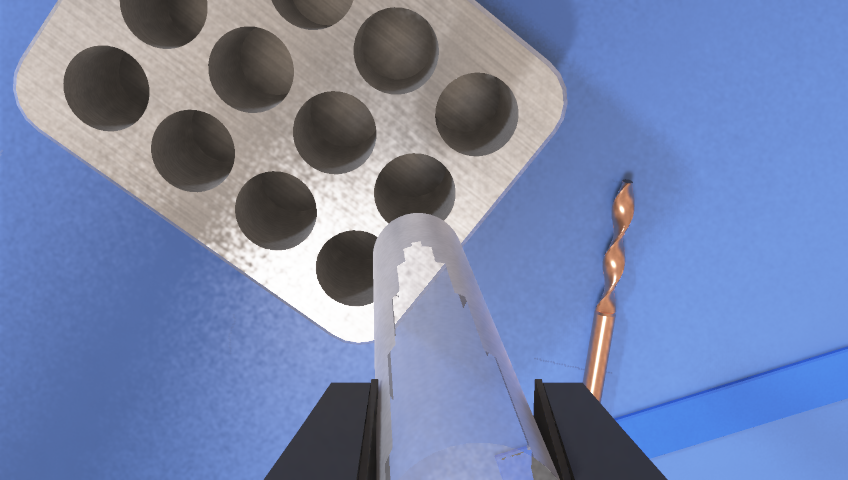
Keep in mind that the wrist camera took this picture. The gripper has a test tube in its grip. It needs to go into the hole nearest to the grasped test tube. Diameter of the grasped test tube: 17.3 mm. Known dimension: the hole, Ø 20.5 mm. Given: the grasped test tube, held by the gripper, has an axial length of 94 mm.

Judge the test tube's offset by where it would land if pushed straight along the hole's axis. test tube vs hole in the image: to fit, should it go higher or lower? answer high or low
high
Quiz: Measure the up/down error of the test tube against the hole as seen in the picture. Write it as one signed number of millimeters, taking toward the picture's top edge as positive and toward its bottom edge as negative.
-0.9 mm
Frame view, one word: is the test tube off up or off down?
down
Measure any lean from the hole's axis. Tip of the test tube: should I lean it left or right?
Right.
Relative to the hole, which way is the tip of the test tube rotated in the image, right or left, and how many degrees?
Left, 2.2 degrees
